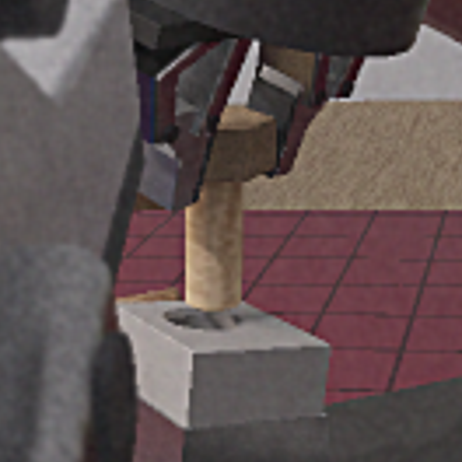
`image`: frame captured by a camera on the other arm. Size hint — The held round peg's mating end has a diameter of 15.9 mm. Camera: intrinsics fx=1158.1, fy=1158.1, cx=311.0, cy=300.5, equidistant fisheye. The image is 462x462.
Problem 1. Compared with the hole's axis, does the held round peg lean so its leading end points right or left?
Right
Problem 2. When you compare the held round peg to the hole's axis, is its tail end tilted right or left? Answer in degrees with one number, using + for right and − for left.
-5
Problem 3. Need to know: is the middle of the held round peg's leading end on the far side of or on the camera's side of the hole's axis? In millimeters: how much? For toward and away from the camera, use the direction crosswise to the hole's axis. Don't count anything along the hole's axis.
Unclear from this view: somewhere between 5.0 mm to the camera's side and 12.0 mm to the far side. I'd look again from closer, or from another side.
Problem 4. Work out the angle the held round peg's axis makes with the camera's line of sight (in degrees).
69 degrees
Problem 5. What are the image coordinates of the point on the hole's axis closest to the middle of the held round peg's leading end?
(205, 306)
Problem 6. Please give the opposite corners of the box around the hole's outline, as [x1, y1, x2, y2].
[168, 309, 239, 328]
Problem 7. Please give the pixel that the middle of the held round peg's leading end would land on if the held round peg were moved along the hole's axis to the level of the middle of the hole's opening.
(212, 314)
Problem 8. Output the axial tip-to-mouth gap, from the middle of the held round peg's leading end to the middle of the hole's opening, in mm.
3.5 mm
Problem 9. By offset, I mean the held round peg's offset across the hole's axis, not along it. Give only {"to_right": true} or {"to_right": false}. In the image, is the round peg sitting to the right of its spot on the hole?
{"to_right": true}
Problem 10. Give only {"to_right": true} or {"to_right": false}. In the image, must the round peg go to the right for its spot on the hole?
{"to_right": false}
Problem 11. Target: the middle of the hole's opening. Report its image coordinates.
(204, 319)
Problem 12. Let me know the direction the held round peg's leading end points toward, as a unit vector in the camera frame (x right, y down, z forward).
[-0.04, 0.93, 0.36]
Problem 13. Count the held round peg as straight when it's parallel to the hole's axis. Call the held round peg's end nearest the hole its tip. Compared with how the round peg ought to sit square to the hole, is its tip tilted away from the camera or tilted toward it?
Away from the camera
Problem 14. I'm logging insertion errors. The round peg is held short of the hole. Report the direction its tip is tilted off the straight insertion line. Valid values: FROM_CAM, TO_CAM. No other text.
FROM_CAM
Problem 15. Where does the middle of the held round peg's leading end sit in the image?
(213, 302)
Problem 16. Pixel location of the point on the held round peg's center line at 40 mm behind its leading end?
(215, 163)
